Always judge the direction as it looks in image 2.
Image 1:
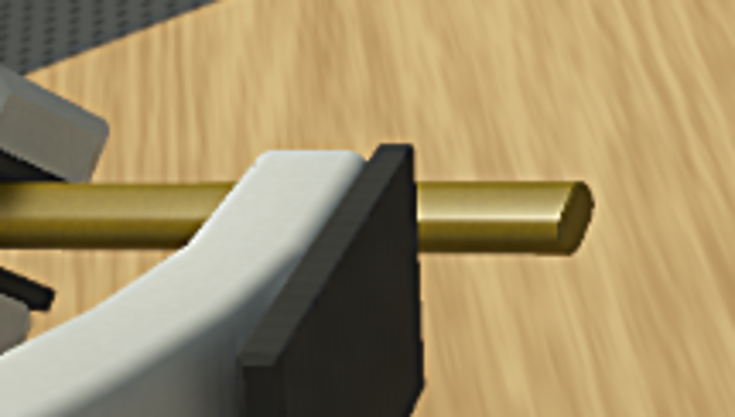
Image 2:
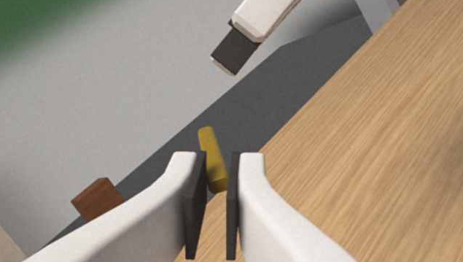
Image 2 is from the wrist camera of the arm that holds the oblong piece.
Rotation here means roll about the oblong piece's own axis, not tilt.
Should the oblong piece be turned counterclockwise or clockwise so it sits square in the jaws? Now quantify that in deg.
18.3° clockwise
